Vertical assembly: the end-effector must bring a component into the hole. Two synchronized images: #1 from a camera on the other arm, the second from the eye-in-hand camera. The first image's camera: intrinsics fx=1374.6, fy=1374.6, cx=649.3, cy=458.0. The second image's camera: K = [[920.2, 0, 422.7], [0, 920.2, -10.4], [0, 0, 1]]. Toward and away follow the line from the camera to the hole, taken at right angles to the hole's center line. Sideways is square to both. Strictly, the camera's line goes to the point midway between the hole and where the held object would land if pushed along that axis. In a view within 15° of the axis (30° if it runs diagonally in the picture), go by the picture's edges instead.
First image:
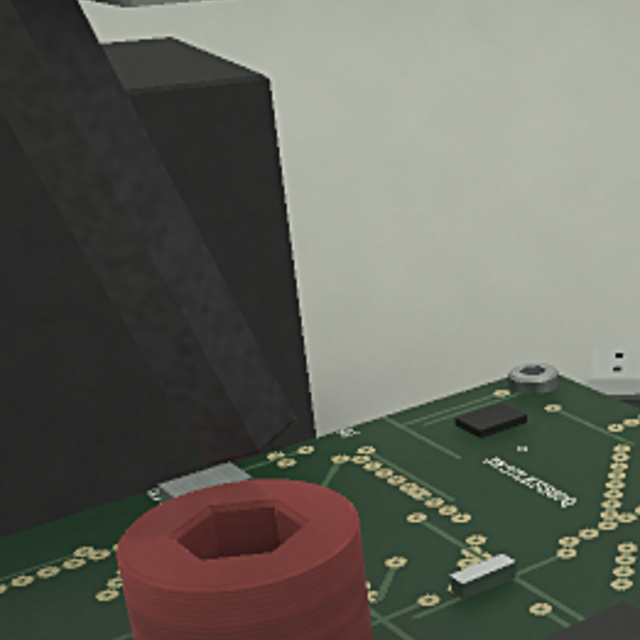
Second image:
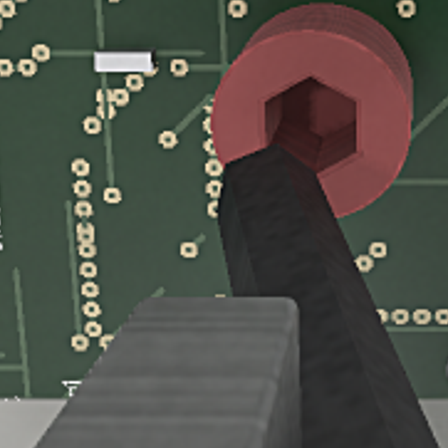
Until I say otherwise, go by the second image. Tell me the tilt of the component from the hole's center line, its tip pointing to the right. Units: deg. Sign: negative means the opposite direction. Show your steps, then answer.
Tip at [264, 188]
30 mm back along its center line: [336, 411]
If it were straight, that would be at [178, 397]
The difference has a component of 153.7 px to the right
At about 16.75 px/mm, that's 153.7 / 16.75 = 9.2 mm
Its back end leans asin(9.2 / 30) = 18° that way, so its tip points to the left
So: -18
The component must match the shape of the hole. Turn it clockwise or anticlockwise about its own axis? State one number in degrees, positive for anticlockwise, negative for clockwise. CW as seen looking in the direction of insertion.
14
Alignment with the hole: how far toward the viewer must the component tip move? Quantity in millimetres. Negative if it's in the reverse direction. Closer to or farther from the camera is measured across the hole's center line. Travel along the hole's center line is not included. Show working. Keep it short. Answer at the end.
The second image: tip at [264, 188], hole at [310, 128]
The first image: tip at [247, 435], hole at [239, 528]
Let g be the gap along the axis, d the offset away from the second image's camera, and s the offset to the right in the second image
s ≈ -2.0 mm
In the second image it looks 6.3 mm out along the axis: 0.36 g + 0.93 d + 0.03 s = 6.3
In the first image it looks 7.6 mm out along the axis: 0.9 g + 0.44 d - 0.01 s = 7.6
Solving: g = 6.3 mm, d = 4.4 mm
So: 4.4
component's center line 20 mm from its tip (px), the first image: [131, 225]
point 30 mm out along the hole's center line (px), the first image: [181, 168]
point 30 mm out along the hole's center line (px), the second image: [254, 289]
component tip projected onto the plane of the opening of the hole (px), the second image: [275, 162]
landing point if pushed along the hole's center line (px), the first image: [257, 501]
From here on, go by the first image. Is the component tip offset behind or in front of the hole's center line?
behind
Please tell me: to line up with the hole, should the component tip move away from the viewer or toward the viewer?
toward
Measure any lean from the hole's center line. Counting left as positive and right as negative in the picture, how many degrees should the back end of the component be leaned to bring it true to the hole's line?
-18°
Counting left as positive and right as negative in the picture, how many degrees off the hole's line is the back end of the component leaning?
18°
